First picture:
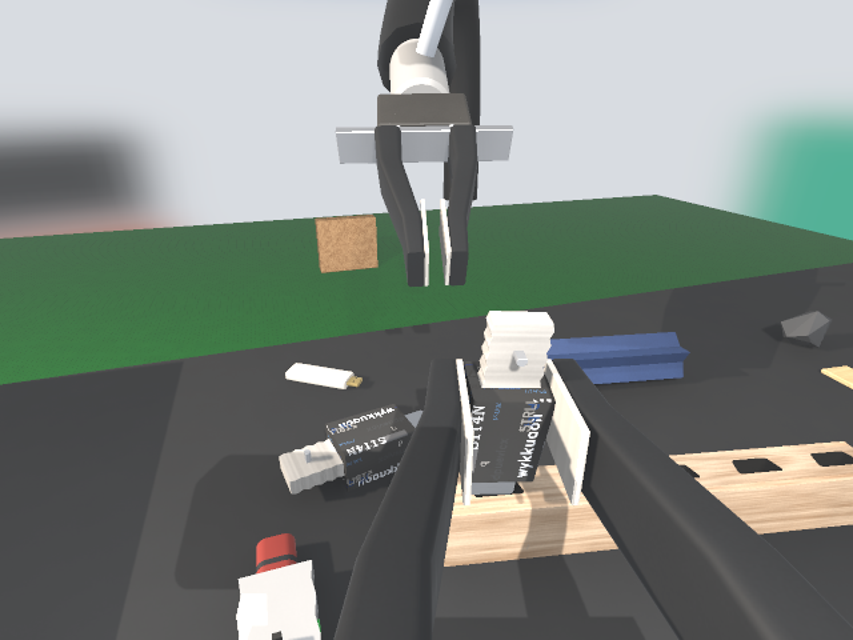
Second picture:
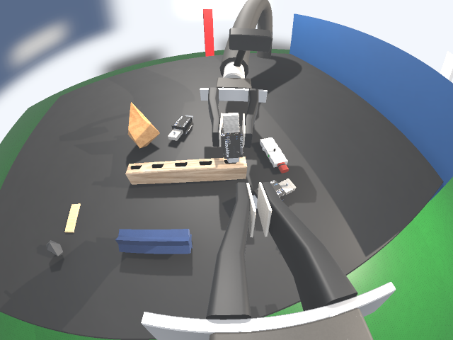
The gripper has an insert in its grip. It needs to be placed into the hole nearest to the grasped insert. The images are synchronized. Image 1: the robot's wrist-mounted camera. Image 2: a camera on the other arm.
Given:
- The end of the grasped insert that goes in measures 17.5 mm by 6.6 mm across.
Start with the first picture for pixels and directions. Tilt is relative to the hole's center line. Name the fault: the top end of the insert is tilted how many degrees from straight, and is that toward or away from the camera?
3.9 degrees toward the camera
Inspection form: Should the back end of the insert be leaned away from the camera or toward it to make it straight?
The back end should be leaned 3.9° away from the camera.
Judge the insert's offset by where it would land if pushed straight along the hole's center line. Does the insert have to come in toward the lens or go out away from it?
out
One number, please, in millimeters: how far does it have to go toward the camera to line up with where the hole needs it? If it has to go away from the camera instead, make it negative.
-1.3 mm
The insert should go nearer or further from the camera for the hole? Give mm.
Further, 1.3 mm.
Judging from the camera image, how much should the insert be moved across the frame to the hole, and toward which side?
3.5 mm toward the right
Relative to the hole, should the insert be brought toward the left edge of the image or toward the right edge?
It should be brought toward the right edge.
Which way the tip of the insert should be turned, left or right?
It should be turned to the right.
